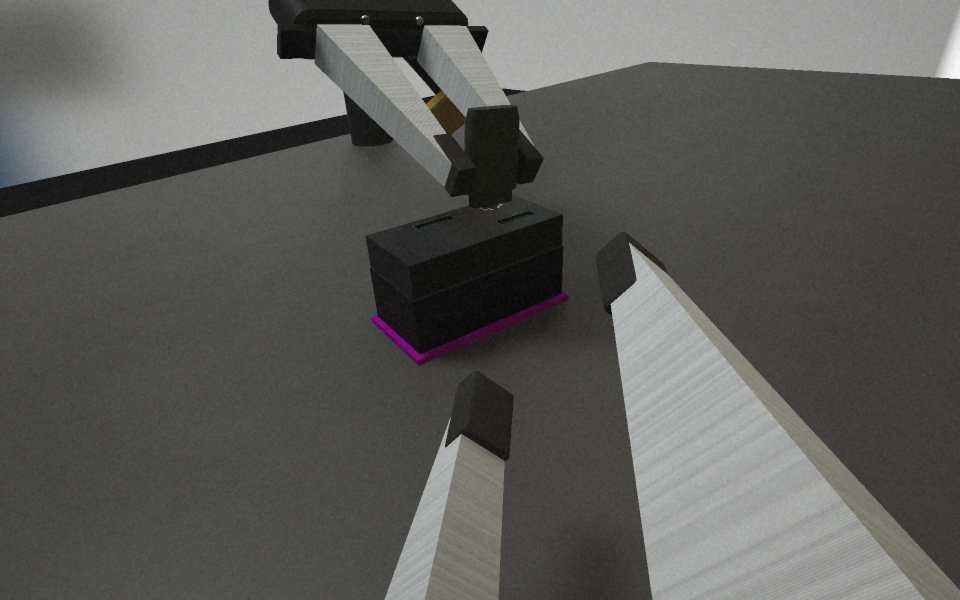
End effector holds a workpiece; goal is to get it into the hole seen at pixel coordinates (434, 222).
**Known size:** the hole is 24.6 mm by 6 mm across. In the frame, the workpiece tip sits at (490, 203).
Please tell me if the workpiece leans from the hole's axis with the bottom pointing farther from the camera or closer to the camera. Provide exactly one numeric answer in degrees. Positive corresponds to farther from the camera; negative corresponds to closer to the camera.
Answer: -3
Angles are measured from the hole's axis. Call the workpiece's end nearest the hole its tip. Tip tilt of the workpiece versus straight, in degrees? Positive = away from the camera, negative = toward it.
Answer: -3°
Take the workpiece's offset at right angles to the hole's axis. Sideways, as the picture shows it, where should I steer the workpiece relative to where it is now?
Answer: Further left
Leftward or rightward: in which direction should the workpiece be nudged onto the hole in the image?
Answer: Leftward
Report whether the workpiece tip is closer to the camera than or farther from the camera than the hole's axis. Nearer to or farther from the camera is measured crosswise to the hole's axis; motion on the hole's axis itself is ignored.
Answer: Closer
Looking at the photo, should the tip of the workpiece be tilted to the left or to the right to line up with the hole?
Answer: To the right.
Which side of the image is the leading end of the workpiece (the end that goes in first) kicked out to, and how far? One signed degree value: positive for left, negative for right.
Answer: 4°
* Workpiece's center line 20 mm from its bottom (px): (491, 164)
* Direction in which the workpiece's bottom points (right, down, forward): [-0.02, 0.89, 0.46]
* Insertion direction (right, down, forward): [0.05, 0.86, 0.50]
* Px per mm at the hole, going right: 1.8
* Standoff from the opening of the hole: 19.7 mm
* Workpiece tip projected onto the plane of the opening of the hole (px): (492, 239)
